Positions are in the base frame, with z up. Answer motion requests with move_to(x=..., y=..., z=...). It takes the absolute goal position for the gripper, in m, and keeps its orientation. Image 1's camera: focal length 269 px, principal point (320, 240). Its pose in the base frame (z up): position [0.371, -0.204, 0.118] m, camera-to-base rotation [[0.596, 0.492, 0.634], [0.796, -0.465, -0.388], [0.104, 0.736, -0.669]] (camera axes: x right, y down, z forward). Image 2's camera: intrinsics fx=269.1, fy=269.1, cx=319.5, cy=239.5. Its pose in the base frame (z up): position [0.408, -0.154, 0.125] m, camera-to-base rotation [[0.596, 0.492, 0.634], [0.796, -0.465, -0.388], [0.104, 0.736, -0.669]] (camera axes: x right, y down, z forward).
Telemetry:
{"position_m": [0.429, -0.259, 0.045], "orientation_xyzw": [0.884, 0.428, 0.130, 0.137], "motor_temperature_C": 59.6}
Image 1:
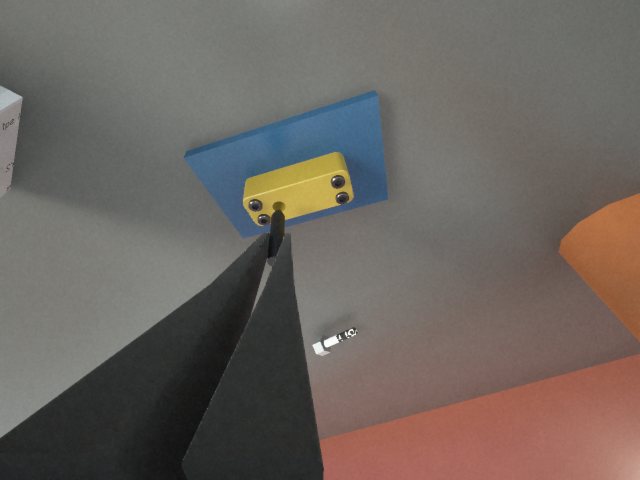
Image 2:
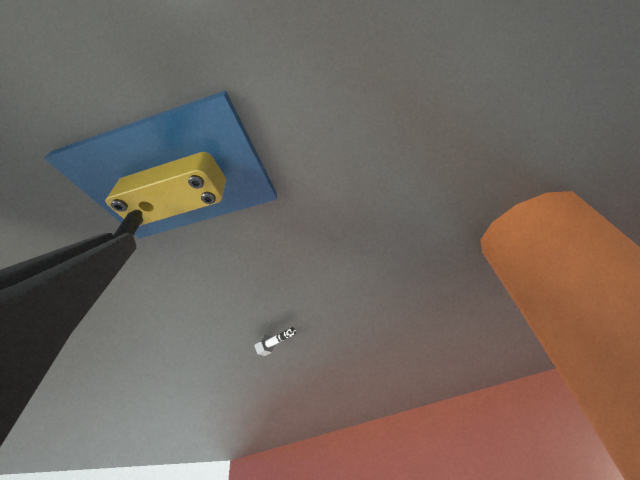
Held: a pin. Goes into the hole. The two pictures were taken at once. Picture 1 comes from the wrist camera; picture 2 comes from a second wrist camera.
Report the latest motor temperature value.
59.6 C

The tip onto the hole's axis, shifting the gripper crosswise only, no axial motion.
move_to(x=0.431, y=-0.261, z=0.045)

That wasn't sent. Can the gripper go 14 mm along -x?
move_to(x=0.415, y=-0.259, z=0.045)
